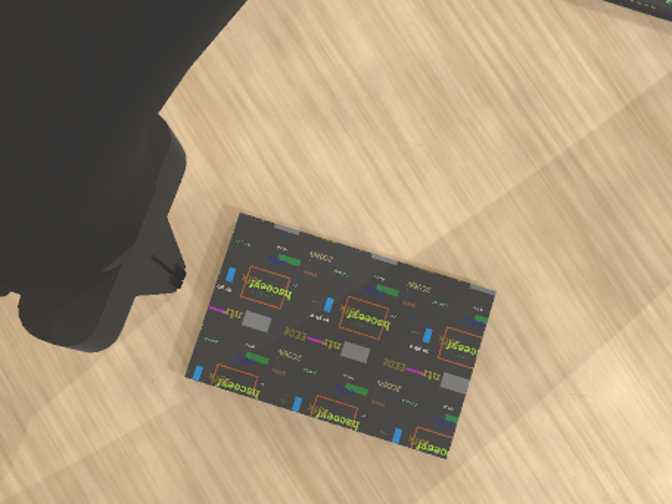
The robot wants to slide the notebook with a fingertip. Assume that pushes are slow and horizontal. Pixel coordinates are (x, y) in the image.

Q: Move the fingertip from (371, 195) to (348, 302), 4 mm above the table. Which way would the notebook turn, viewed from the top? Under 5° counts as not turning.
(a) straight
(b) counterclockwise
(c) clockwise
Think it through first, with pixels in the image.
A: In the image, it goes mostly down.
The center of mass is at (341, 334).
The push's line passes through the center of mass.
Pushing down, through the center of mass, slides it with almost no turn.
Answer: a
